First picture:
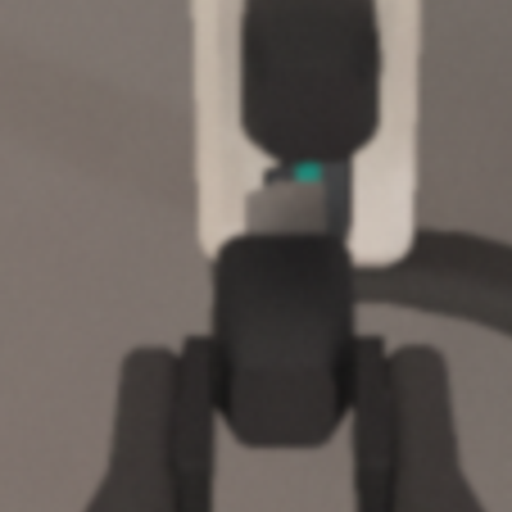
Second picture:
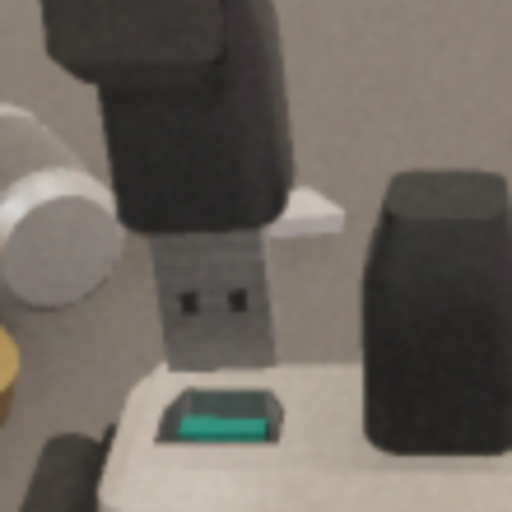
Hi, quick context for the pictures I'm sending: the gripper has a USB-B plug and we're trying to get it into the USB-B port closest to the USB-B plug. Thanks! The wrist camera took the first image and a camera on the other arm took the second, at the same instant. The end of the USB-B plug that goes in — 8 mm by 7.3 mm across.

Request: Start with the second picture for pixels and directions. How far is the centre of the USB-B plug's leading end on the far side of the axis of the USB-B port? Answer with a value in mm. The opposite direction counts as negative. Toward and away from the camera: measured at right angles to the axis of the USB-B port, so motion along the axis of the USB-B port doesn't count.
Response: 2
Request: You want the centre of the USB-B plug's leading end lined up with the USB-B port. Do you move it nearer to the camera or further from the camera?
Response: Nearer
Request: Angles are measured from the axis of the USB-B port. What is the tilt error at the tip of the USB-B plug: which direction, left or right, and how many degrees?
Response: Right, 4°
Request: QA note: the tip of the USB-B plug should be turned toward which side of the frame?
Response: Left
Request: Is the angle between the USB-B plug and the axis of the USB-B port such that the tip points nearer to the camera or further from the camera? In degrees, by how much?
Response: Nearer, 1°
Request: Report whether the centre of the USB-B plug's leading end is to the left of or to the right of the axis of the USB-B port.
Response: Right
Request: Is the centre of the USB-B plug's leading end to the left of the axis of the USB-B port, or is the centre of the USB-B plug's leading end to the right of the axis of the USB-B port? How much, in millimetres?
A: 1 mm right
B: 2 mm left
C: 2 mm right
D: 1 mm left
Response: A
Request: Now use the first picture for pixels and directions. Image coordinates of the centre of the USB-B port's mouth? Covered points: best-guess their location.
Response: (308, 200)
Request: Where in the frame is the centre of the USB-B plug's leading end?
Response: (285, 217)
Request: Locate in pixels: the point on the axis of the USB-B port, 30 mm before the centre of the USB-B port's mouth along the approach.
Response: (312, 362)
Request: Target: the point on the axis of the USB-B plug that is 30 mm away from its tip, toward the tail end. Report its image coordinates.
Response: (282, 407)
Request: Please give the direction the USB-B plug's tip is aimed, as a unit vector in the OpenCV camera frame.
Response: [0.04, -0.57, 0.82]
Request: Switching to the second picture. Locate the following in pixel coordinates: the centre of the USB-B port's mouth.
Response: (222, 415)
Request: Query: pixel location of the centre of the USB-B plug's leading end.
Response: (228, 349)
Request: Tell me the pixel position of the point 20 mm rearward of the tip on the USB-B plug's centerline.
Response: (194, 95)
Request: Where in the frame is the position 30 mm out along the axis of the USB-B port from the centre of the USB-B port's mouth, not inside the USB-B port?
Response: (199, 29)
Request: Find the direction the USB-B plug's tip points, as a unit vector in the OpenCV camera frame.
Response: [0.07, 0.87, 0.50]
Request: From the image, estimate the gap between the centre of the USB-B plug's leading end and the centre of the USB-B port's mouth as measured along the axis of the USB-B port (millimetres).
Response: 4 mm
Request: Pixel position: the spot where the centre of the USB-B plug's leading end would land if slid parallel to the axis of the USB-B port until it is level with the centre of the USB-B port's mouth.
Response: (231, 401)
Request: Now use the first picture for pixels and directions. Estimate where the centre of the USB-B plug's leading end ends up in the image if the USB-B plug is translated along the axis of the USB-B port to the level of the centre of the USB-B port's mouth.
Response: (285, 196)
